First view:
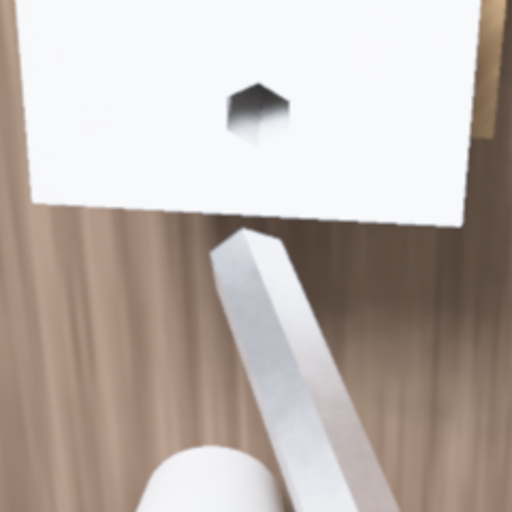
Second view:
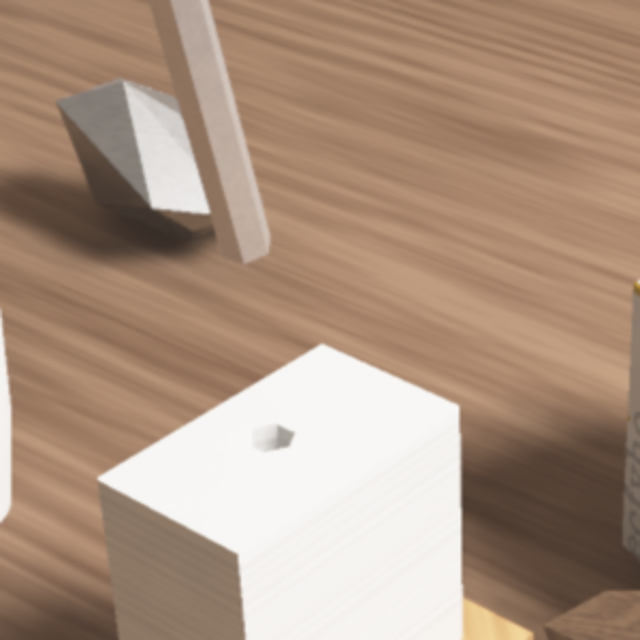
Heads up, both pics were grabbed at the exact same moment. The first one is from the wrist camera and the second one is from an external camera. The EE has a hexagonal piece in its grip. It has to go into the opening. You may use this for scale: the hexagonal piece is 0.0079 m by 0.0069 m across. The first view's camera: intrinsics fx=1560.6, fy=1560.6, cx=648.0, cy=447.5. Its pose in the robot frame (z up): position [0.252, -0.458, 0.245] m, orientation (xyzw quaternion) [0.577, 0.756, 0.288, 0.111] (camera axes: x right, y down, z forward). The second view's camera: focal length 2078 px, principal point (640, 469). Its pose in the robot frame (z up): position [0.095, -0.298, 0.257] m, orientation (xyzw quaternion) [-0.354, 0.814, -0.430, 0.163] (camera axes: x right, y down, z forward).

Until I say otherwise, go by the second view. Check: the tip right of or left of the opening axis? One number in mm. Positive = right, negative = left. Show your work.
Tip at (246, 247), opening at (270, 437)
Gap along the axis ≈ 34.0 mm
Pushed straight in, it lands at (261, 434)
Its miss has a component of 8.4 px left
Scale that way ≈ 6.39 px/mm
Offset = 8.4 / 6.39 = 1.3 mm
Answer: -1.3

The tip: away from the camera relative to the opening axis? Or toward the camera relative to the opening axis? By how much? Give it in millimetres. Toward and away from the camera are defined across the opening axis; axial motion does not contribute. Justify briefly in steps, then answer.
The second view: tip at (246, 247), opening at (270, 437)
The first view: tip at (248, 264), opening at (258, 115)
Let g be the gap along the axis, d the offset away from the second view's camera, and s the offset to the right in the second view
s ≈ -1.3 mm
In the second view it looks 28.7 mm out along the axis: 0.83 g + 0.56 d = 28.7
In the first view it looks 0.4 mm across the axis (right is positive): -0.63 d - 0.78 s = 0.4
Solving: g = 33.9 mm, d = 1.0 mm
Answer: 1.0 mm away

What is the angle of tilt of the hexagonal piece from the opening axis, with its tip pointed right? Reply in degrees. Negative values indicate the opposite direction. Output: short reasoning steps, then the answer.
Tip at (246, 247)
30 mm back along its center line: (200, 81)
If it were straight, that would be at (231, 60)
The difference has a component of 32.1 px left
At about 7.26 px/mm, that's 32.1 / 7.26 = 4.4 mm
Its tail end leans asin(4.4 / 30) = 8° that way, so its tip points right
Answer: 8

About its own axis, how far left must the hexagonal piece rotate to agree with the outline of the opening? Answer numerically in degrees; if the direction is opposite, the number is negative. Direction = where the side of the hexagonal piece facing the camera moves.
8

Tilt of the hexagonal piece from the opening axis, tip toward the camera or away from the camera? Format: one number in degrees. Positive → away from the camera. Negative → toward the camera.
9

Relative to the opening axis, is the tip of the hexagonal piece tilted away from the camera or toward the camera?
Away
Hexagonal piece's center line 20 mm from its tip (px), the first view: (288, 365)
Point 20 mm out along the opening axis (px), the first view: (251, 188)
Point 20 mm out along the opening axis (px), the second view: (262, 330)
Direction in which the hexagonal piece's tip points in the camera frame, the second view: [0.08, 0.70, 0.71]
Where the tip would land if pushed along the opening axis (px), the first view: (260, 129)

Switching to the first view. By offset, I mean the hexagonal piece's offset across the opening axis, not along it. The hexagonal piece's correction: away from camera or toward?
Toward the camera.

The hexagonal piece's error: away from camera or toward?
Away from the camera.

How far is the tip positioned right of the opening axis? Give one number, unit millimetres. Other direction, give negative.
0.4
